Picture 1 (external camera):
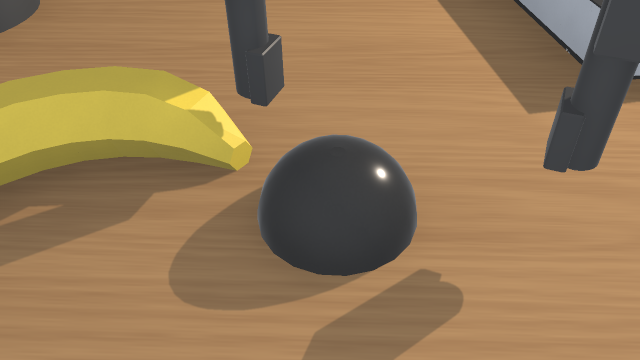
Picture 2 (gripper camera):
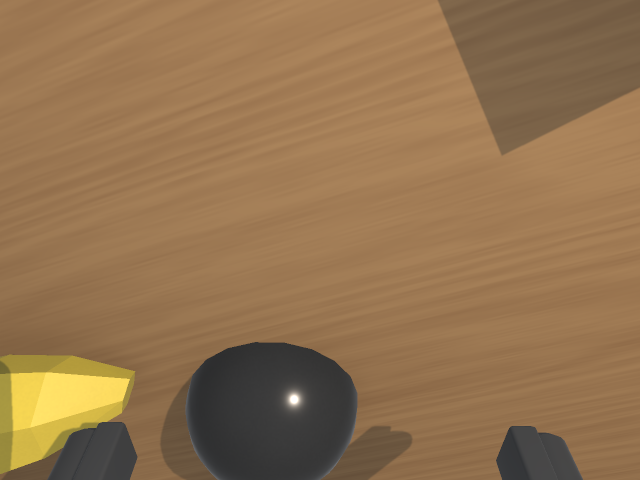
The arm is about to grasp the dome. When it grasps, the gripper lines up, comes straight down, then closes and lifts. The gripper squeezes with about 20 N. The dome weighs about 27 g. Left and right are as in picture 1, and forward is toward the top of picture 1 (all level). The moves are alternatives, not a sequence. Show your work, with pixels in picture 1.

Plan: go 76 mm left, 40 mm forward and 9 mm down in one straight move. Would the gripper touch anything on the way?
Path of the gripper's tip: (400, 123) to (201, 87)
Height above the table: 28 mm to 19 mm
After 21 mm, a finger hits the banana at (196, 85).
Answer: Yes.

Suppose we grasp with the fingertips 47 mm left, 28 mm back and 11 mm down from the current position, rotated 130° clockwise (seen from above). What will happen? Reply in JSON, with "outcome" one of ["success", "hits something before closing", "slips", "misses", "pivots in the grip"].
Open fingertips: (109, 258) and (385, 160)
Their height above the table: 17 mm
Way in: a finger hits the dome at (390, 155).
Answer: {"outcome": "hits something before closing"}

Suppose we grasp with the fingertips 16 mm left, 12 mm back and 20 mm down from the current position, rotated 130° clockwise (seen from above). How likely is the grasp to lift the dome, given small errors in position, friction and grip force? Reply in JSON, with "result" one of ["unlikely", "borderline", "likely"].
Open fingertips: (227, 239) and (462, 152)
Their height above the table: 8 mm
Way in: clear.
The fingers overlap it by 20 mm from their tips.
Width at the pads: 52 mm
Once gripped, the pads press on it about 20° from head-on.
Weight: about 27 g
Center of mass: (337, 191), 1 mm horizontally from the middle of where it's gripped
The pads can hold that.
Answer: {"result": "likely"}
